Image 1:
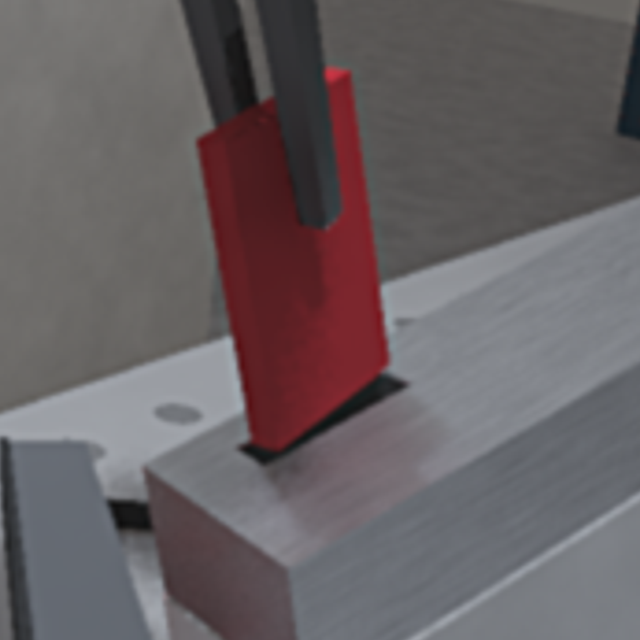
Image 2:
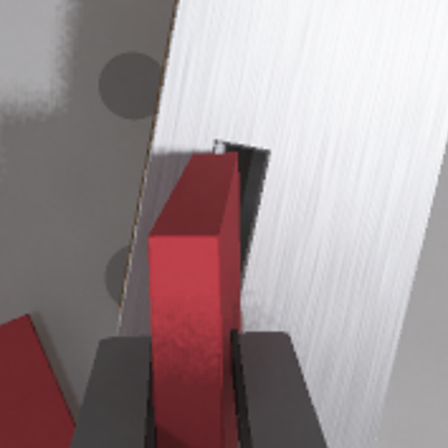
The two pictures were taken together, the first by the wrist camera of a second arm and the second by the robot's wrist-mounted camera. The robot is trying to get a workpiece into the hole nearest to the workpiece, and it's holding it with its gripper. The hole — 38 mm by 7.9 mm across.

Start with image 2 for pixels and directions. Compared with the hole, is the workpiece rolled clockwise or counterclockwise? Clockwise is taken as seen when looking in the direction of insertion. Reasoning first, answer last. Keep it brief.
Across its tip, its midline runs from (196, 270) to (240, 269)
Matched to the hole, that would run from (196, 265) to (239, 274)
So it's rolled about 12° counterclockwise
Answer: Counterclockwise

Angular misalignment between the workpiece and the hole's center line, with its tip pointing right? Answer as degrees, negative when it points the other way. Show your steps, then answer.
Tip at (218, 269)
50 mm back along its center line: (197, 372)
If it were straight, that would be at (231, 381)
The difference has a component of 33.7 px left
At about 8.94 px/mm, that's 33.7 / 8.94 = 3.8 mm
Its rear end leans asin(3.8 / 50) = 4° that way, so its tip points right
Answer: 4

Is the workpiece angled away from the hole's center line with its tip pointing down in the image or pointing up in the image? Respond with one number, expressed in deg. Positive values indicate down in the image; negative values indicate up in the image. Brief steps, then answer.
Tip at (218, 269)
50 mm back along its center line: (197, 372)
If it were straight, that would be at (231, 381)
The difference has a component of 9.6 px up in the image
At about 8.44 px/mm, that's 9.6 / 8.44 = 1.1 mm
Its rear end leans asin(1.1 / 50) = 1° that way, so its tip points down in the image
Answer: 1
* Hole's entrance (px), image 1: (325, 415)
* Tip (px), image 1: (322, 403)
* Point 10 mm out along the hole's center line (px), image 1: (320, 373)
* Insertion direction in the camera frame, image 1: [0.16, 0.86, 0.48]
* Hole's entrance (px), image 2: (218, 264)
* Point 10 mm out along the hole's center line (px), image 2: (220, 280)
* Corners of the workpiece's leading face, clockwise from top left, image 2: (193, 152), (238, 152), (242, 381), (199, 382)
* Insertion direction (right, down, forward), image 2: [-0.09, -0.22, 0.97]
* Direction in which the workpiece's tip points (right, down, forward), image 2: [-0.02, -0.20, 0.98]
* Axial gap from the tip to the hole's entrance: 2.9 mm
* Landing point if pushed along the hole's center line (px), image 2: (217, 265)
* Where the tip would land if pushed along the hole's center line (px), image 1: (324, 415)

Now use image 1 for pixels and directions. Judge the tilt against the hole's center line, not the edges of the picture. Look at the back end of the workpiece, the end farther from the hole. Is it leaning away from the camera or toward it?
Away

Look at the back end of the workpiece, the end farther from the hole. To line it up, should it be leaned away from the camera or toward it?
Toward it
